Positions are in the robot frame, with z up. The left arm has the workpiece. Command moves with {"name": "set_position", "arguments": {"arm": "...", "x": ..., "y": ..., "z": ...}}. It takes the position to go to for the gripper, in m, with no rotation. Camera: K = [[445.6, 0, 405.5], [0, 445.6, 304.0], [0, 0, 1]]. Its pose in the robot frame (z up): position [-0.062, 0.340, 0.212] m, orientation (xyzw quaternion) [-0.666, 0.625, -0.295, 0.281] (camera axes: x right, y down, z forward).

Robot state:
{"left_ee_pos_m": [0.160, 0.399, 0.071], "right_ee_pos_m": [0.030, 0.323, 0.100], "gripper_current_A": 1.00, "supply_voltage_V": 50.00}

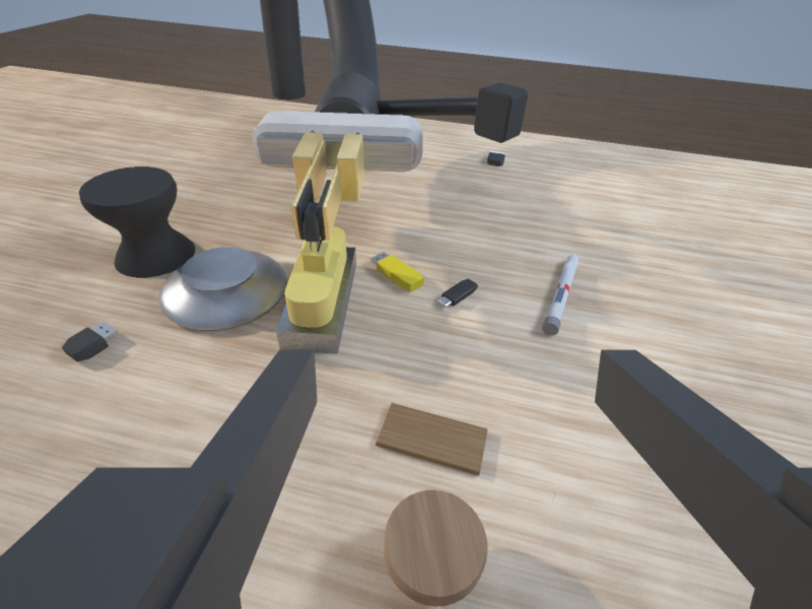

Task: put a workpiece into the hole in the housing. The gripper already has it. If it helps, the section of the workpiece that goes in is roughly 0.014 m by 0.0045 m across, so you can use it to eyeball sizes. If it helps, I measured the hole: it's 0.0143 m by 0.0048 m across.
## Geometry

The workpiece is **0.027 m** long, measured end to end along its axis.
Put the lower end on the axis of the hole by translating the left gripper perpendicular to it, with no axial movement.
{"name": "set_position", "arguments": {"arm": "left", "x": 0.163, "y": 0.399, "z": 0.071}}
